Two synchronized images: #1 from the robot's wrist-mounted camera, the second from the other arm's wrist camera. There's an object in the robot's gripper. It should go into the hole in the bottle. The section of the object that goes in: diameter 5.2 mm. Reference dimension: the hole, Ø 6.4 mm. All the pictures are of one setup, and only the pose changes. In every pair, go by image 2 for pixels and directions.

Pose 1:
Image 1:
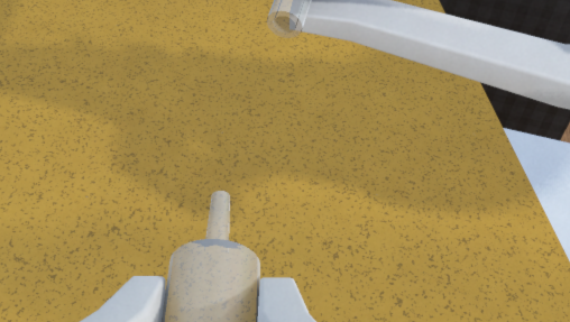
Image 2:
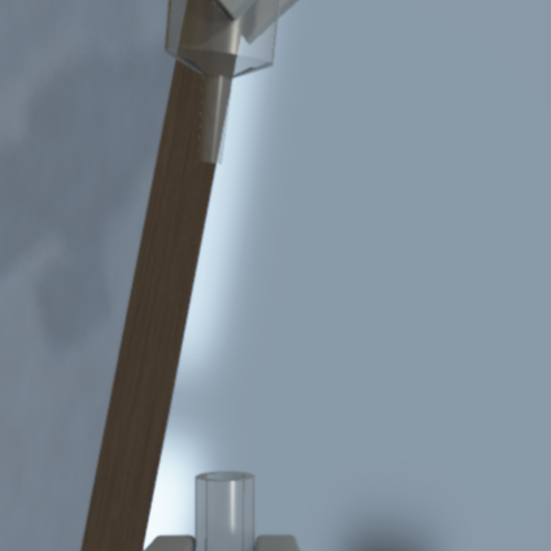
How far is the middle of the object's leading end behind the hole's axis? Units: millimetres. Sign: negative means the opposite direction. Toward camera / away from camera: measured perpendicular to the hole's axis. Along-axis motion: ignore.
+2.0
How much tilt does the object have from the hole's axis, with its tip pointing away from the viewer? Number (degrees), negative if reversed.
+15
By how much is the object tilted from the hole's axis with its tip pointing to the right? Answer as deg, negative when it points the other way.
-5
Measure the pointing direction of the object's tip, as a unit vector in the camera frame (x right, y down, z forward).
[-0.11, 0.98, 0.19]

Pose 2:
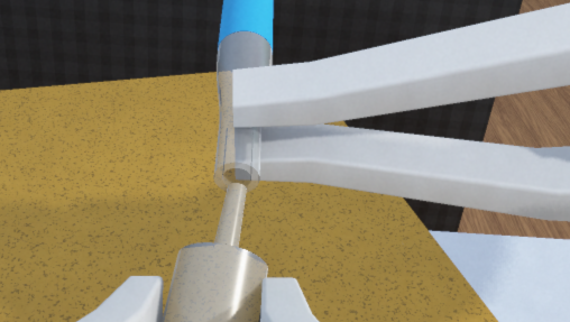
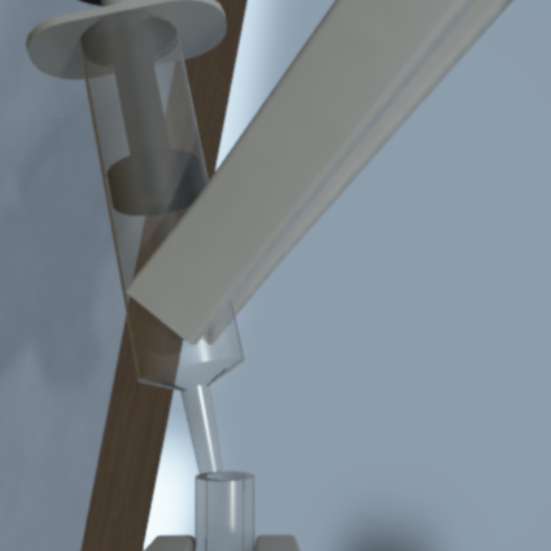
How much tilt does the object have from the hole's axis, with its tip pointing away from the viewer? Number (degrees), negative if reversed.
-9
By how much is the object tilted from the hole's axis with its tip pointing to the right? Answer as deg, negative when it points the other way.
+11
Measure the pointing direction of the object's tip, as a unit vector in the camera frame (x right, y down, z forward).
[0.21, 0.96, -0.18]

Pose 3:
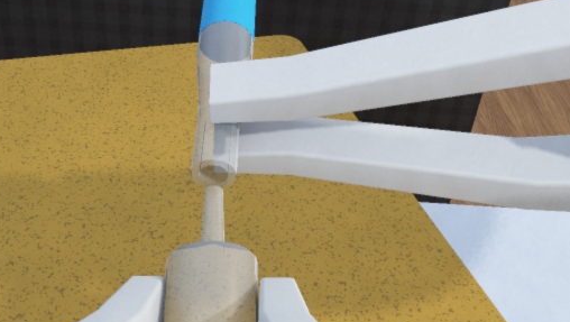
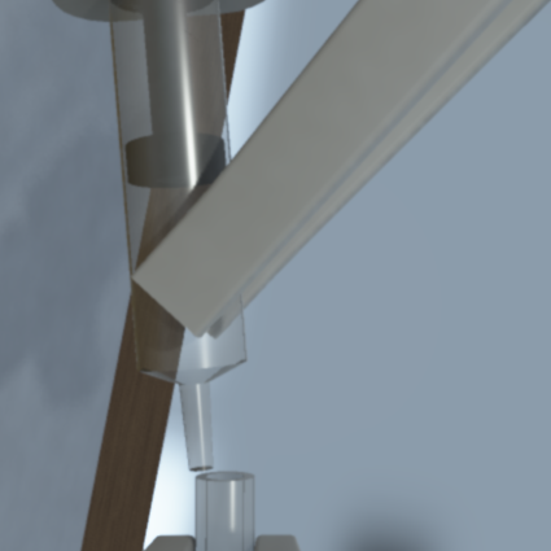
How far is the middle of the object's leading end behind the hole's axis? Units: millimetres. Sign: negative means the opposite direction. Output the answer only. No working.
+0.5
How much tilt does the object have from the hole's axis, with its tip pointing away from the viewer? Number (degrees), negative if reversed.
+2
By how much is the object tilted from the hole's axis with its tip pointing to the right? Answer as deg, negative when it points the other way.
+5
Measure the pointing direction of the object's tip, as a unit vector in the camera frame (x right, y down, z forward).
[0.08, 1.00, -0.01]

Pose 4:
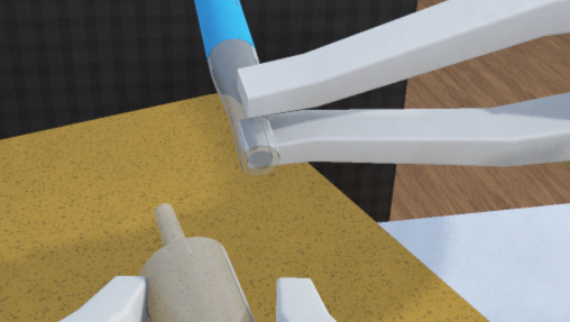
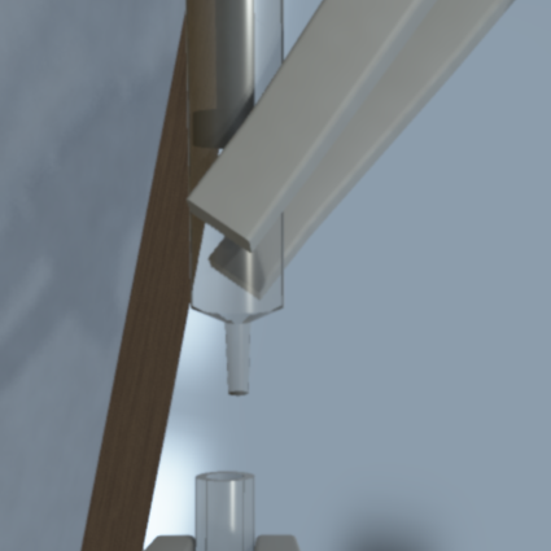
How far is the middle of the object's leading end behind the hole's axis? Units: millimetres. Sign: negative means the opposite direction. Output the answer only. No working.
+24.5
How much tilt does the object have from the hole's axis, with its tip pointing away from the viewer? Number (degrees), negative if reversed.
+10
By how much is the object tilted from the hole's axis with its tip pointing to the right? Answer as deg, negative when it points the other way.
+1
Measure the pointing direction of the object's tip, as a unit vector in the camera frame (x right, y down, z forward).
[0.00, 0.99, 0.12]

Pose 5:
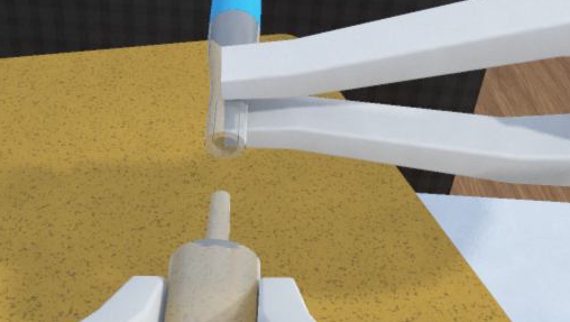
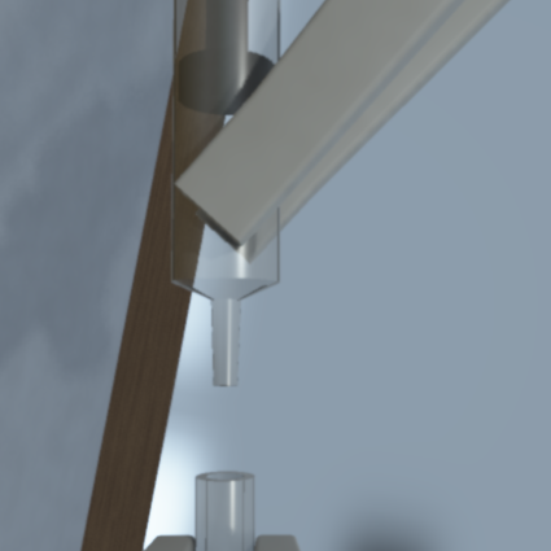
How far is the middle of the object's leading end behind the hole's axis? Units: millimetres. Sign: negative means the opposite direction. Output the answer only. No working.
0.0
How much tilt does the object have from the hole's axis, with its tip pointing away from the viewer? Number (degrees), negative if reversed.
0
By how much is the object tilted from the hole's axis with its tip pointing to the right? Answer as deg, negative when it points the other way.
0
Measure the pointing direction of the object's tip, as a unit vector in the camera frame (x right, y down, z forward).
[0.00, 1.00, -0.05]
